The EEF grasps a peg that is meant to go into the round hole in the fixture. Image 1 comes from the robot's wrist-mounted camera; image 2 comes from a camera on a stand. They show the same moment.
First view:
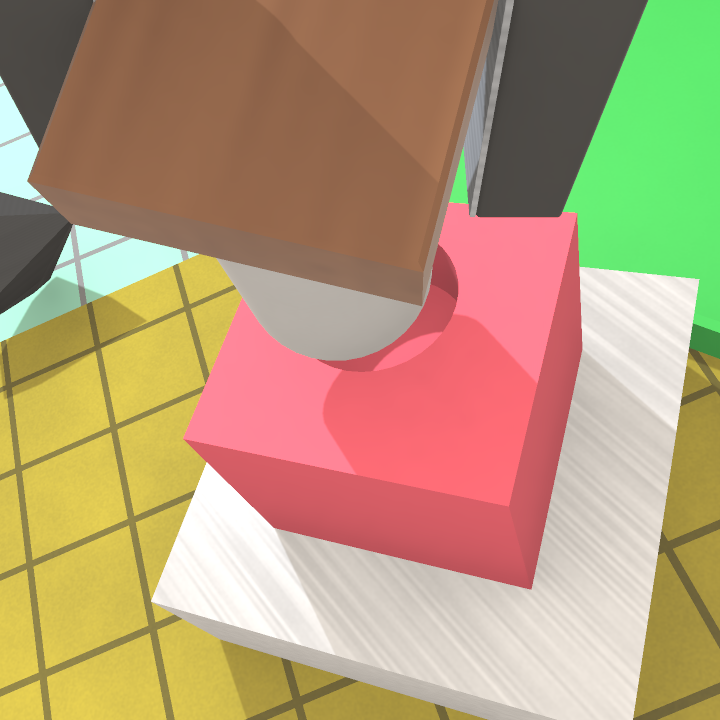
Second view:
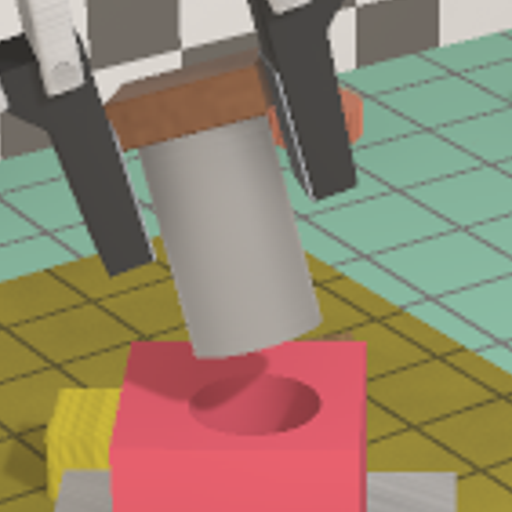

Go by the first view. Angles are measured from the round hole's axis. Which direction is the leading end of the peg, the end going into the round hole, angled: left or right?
left
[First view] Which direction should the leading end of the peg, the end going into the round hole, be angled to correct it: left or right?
right
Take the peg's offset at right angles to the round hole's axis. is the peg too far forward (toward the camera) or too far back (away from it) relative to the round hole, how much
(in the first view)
too far forward, 2.8 mm
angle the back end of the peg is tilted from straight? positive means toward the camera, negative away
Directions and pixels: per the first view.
+20°
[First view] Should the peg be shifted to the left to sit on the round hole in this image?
No
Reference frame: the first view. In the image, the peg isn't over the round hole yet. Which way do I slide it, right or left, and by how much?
Right, 3.0 mm
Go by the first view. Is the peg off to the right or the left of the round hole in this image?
The left
